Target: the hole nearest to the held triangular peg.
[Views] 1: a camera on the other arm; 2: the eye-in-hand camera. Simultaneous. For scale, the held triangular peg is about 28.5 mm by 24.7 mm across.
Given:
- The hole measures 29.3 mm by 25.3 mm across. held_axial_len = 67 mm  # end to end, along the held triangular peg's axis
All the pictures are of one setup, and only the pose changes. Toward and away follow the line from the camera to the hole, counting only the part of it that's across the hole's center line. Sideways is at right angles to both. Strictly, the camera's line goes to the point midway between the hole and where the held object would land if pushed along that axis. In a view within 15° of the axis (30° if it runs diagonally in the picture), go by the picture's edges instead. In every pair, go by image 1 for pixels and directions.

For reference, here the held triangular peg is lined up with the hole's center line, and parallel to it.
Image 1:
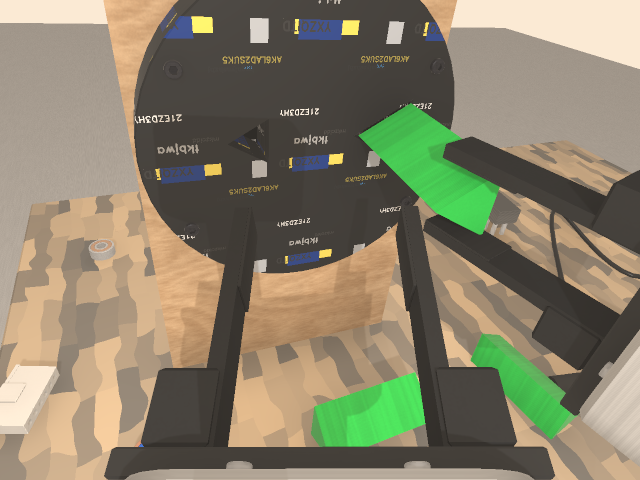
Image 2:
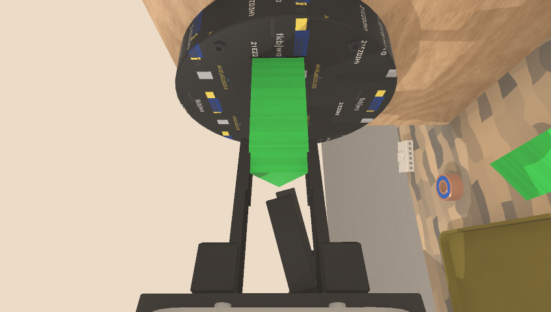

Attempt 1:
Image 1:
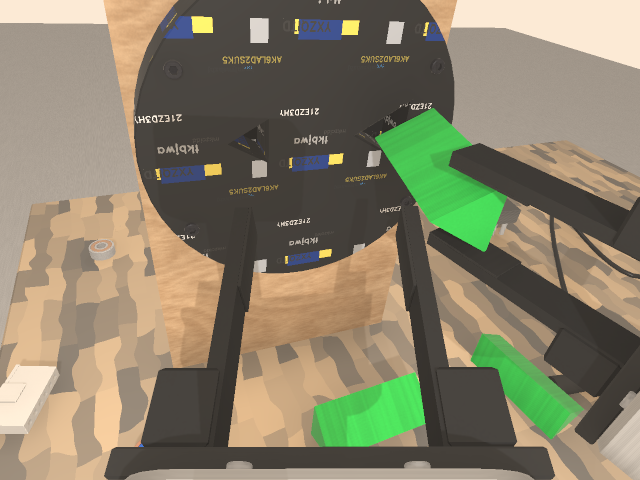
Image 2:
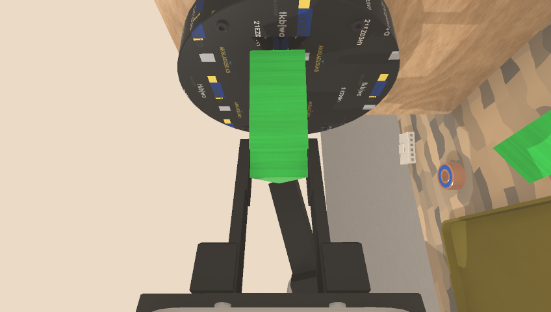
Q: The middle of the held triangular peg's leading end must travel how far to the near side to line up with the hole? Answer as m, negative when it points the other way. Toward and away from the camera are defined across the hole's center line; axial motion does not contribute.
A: 0.0022
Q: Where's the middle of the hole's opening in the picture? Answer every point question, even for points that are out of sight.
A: (389, 133)
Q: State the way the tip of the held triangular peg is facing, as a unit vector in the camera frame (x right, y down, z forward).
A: [-0.17, -0.59, 0.79]

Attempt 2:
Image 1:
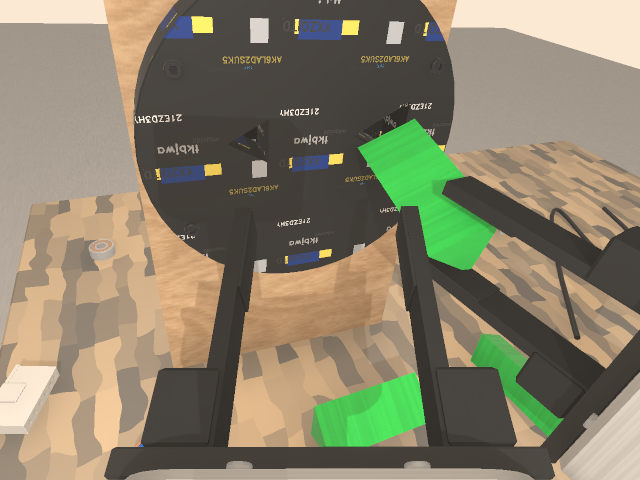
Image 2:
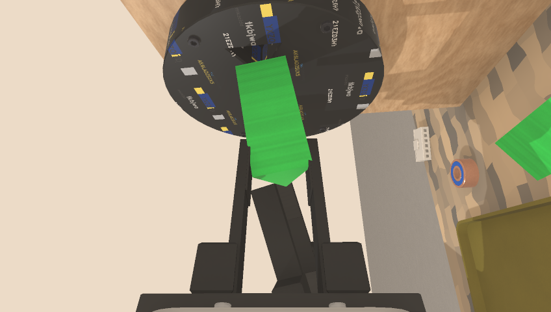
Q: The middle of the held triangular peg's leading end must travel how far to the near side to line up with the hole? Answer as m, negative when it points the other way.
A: -0.0006
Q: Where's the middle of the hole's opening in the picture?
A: (389, 133)
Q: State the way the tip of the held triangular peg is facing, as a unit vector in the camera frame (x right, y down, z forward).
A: [-0.32, -0.71, 0.63]

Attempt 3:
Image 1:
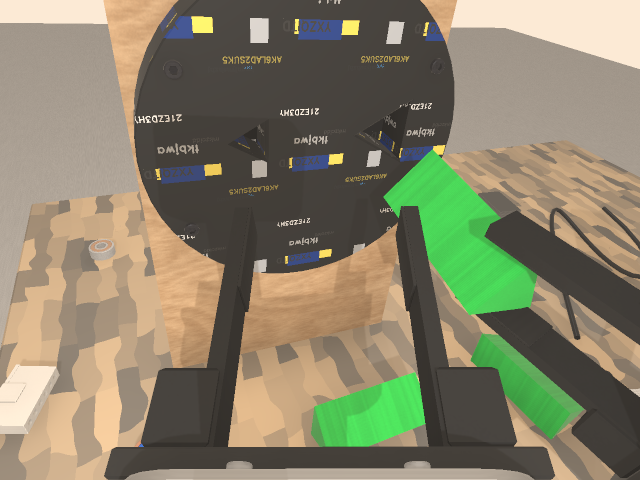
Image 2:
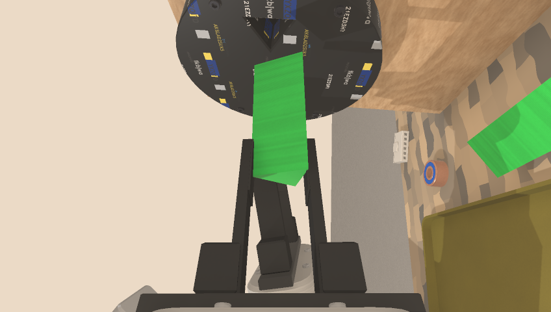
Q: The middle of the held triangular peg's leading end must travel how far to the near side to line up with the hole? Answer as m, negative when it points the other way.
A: 0.0074
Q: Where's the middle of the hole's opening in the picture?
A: (389, 133)
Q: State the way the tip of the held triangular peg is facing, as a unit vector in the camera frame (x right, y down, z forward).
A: [-0.33, -0.65, 0.69]

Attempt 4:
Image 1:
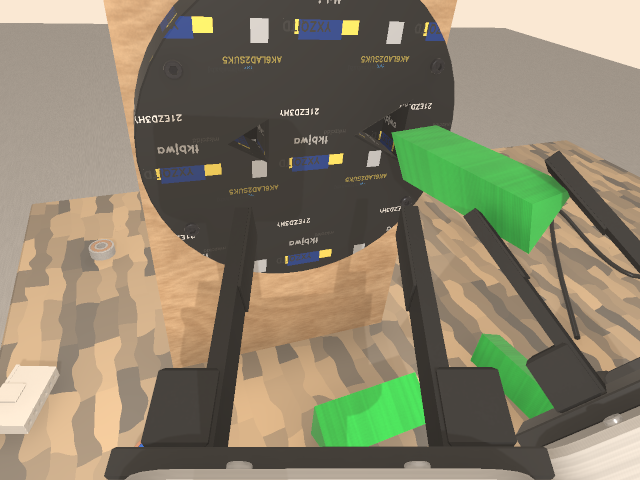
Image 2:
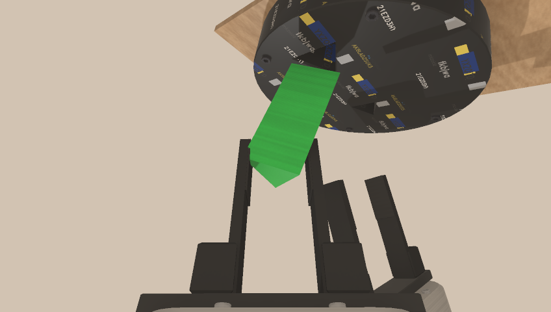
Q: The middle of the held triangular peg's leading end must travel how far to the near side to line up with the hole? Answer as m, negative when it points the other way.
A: 0.0023
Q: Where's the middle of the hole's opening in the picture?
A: (389, 133)
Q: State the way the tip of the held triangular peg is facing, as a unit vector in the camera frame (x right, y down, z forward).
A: [-0.58, -0.50, 0.65]
